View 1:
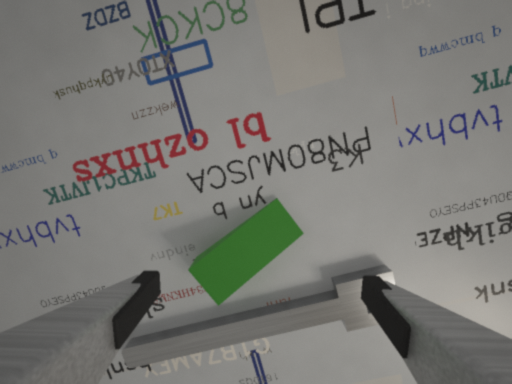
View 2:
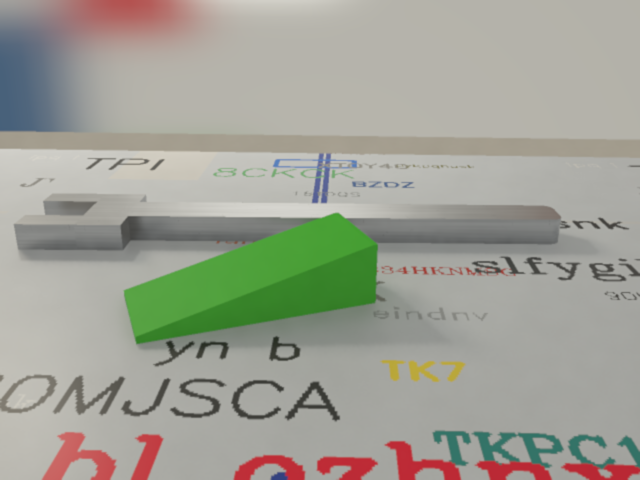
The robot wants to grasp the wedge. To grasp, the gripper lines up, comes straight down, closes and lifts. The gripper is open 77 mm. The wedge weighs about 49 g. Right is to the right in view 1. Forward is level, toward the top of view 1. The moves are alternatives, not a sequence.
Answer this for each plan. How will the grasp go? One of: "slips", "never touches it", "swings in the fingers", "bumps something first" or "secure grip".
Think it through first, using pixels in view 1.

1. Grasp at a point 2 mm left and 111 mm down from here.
Open fingertips: (214, 212) and (303, 214)
Their height above the table: 7 mm
Way in: clear.
The fingers overlap it by 2 mm from their tips.
They meet a corner or a slope.
That's too steep for friction to hold.
Answer: slips

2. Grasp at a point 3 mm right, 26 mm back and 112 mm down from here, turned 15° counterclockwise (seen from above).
Open fingertips: (223, 250) and (307, 231)
Their height above the table: 5 mm
Way in: a finger hits the wedge at (214, 264).
Answer: bumps something first

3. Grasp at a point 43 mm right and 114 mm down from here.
Open fingertips: (265, 211) and (353, 212)
Their height above the table: 3 mm
Way in: a finger hits the wedge at (259, 217).
Answer: bumps something first

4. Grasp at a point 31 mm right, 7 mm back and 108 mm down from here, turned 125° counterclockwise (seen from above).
Open fingertips: (272, 185) and (321, 257)
Their height above the table: 10 mm
Way in: clear.
Between the pads: nothing. They close 7 mm short of it.
Answer: never touches it
